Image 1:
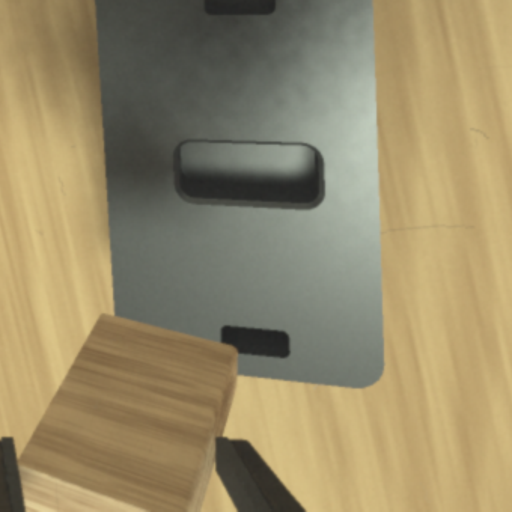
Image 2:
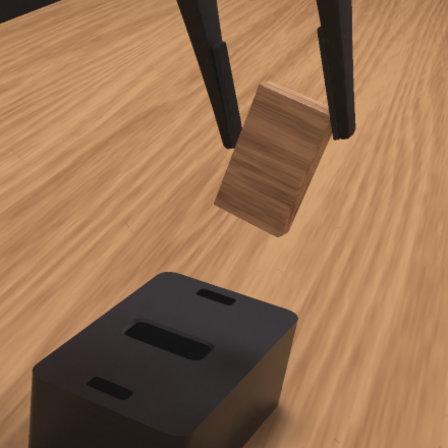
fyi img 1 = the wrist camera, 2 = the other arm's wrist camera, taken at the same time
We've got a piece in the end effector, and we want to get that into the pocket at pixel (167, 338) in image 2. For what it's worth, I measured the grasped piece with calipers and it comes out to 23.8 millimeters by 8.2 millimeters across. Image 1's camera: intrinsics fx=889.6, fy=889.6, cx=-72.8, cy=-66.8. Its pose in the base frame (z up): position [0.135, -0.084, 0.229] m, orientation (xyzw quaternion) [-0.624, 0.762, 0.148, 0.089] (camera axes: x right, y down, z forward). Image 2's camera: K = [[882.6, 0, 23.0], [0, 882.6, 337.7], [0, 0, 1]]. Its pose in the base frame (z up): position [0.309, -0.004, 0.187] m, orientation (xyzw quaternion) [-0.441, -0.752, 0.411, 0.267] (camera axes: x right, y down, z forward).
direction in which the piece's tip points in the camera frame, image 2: [-0.22, 0.80, 0.55]
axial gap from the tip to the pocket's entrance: 42 mm
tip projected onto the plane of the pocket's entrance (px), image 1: (179, 243)
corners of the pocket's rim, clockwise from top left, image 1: (176, 143), (318, 147), (320, 206), (179, 199)
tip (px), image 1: (166, 349)
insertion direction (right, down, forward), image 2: [-0.04, 0.85, 0.52]
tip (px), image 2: (250, 217)

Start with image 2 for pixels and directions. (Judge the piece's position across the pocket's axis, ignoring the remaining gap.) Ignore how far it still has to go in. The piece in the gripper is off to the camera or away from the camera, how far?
Away from the camera, 10 mm.

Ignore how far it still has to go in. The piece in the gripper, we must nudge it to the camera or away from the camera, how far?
To the camera, 10 mm.
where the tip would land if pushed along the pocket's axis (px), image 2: (228, 333)
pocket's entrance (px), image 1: (247, 174)
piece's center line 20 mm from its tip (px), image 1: (134, 425)
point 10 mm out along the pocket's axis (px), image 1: (248, 192)
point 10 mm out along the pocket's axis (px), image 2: (171, 312)
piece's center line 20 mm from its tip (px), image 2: (274, 159)

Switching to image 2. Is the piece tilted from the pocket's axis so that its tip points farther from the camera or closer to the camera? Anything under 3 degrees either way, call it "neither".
neither

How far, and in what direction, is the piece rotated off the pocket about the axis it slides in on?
4 degrees clockwise

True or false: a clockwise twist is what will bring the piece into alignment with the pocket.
False

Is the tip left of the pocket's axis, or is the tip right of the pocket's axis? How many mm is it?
20 mm right

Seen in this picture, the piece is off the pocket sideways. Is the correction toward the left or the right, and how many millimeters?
Toward the left, 20 mm
